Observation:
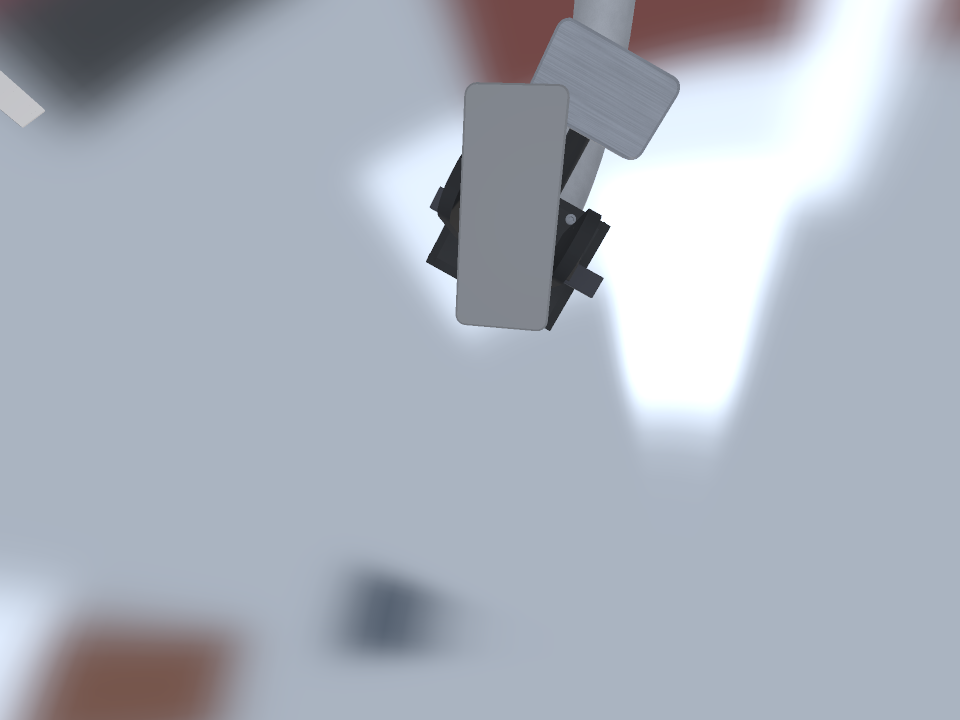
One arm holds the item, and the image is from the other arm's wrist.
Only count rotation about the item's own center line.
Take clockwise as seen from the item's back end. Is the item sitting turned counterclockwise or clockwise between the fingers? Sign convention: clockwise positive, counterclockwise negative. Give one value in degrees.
24.8
